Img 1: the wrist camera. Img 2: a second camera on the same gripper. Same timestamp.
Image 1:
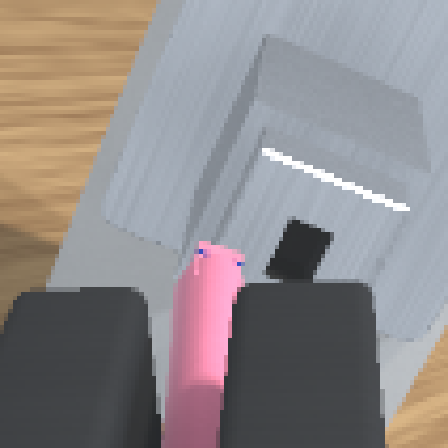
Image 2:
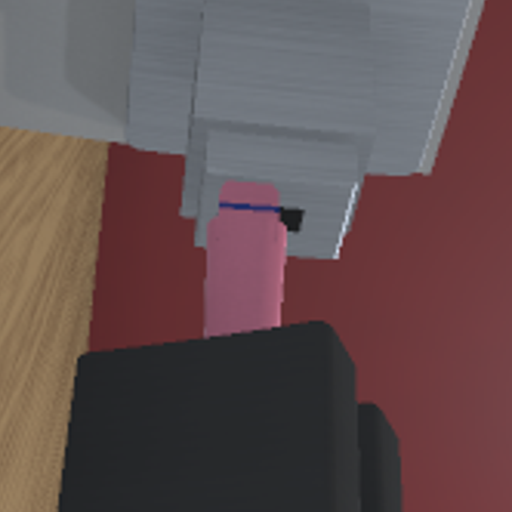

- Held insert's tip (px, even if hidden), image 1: [209, 267]
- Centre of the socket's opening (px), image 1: [298, 254]
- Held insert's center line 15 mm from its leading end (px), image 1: [203, 347]
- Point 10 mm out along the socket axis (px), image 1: [296, 303]
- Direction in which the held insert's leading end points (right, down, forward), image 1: [-0.03, -0.60, 0.80]
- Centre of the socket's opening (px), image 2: [273, 218]
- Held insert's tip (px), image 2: [249, 190]
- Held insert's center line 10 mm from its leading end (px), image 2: [245, 261]
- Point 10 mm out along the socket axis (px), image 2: [271, 284]
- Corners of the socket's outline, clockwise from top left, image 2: [246, 203], [304, 209], [299, 232], [242, 227]
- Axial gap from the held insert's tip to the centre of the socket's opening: 2.4 mm
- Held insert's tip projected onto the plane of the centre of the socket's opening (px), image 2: [249, 175]
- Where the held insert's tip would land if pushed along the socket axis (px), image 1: [211, 256]
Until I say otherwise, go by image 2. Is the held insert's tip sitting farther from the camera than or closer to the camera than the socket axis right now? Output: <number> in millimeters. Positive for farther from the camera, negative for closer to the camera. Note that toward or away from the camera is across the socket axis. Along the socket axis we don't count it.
-8.1
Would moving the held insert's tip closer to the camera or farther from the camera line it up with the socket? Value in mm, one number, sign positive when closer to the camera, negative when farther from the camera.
-8.1
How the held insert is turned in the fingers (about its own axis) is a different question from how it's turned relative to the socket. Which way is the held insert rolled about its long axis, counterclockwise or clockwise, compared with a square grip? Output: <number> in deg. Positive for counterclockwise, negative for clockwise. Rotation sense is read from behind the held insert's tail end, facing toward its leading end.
-23
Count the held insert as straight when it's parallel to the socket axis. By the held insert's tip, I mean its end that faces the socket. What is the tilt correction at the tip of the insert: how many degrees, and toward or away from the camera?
3° away from the camera
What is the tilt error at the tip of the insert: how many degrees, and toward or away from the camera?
3° toward the camera
